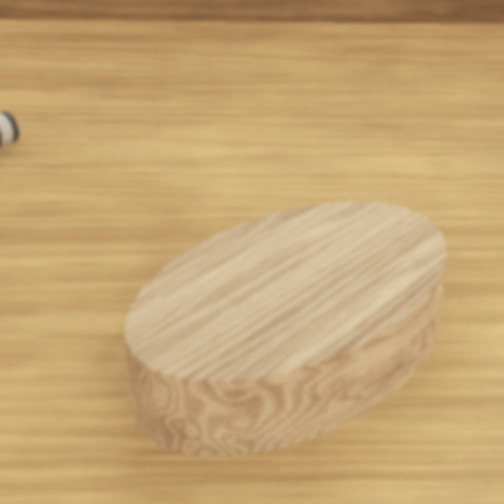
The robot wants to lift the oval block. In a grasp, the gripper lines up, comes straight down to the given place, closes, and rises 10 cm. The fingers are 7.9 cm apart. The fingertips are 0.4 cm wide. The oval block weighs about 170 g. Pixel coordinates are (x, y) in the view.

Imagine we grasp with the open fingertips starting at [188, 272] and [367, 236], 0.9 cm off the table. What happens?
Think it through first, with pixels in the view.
Way in: clear.
The fingers overlap it by 2.0 cm from their tips.
They only catch its edge, so the first finger pushes it aside.
Answer: A finger catches its edge, and pushes it aside.
